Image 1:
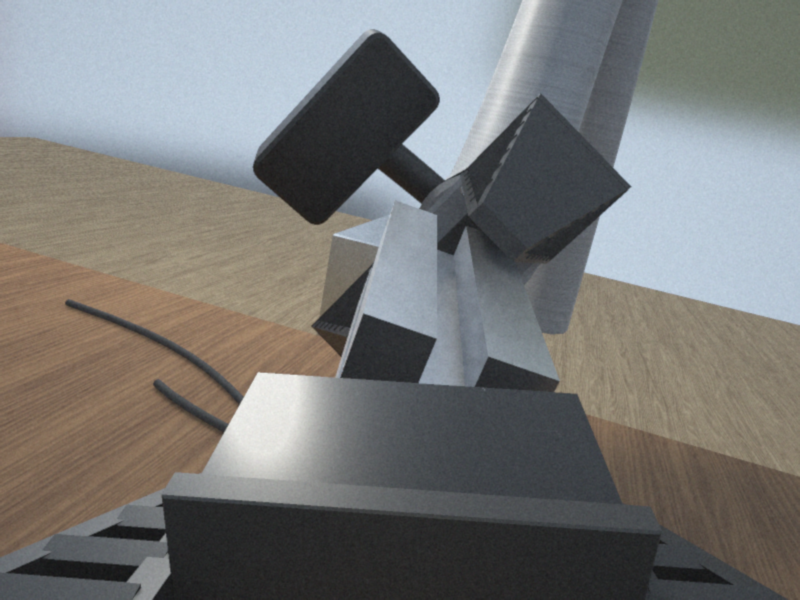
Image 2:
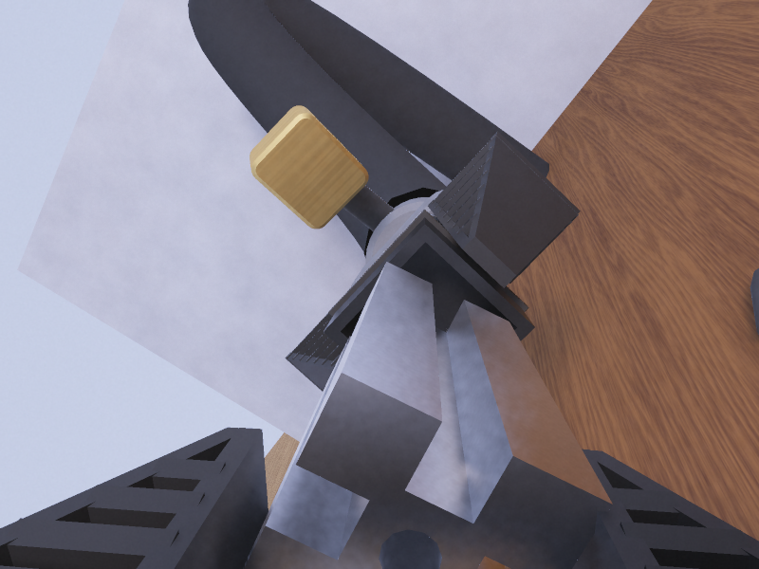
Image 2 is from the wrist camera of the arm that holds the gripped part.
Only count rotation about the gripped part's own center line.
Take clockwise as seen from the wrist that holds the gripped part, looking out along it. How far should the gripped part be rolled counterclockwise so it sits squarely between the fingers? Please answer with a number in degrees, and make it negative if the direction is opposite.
23.9

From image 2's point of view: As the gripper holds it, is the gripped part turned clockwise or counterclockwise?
clockwise

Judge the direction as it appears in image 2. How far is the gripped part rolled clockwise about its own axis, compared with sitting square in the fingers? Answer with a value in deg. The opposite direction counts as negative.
23.9
